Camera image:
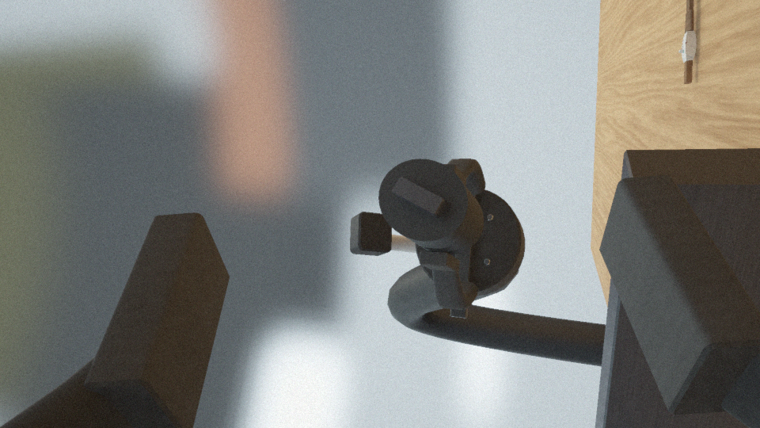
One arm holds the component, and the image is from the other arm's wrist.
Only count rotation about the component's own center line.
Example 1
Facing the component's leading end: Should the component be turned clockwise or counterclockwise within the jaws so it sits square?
counterclockwise
